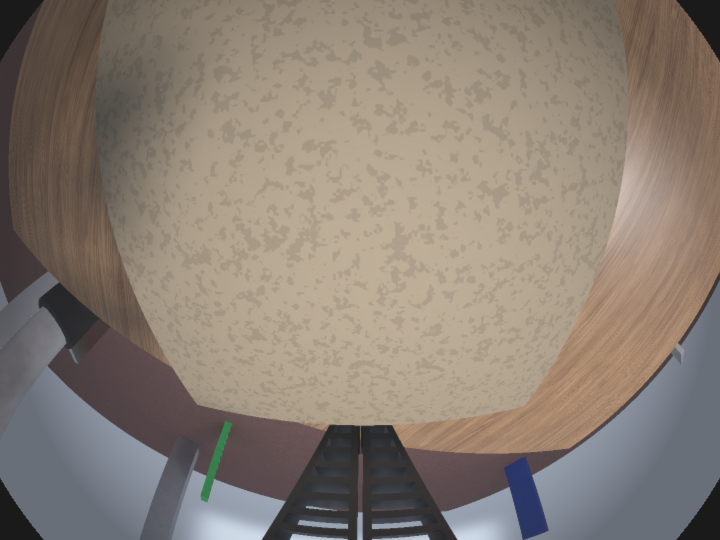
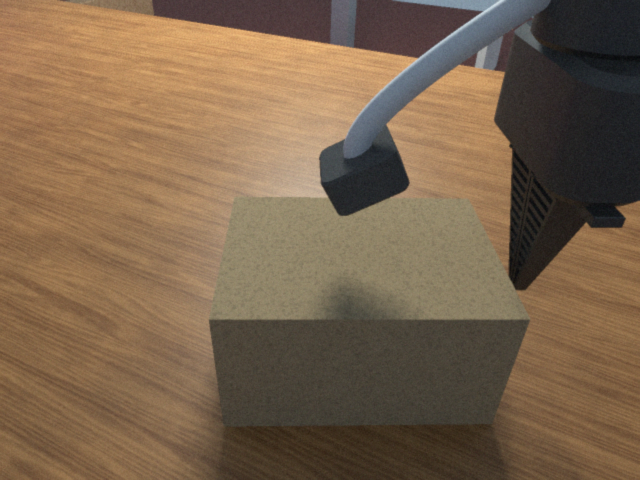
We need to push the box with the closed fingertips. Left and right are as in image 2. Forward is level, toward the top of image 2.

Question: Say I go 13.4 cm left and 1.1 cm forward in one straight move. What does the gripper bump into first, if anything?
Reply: The box
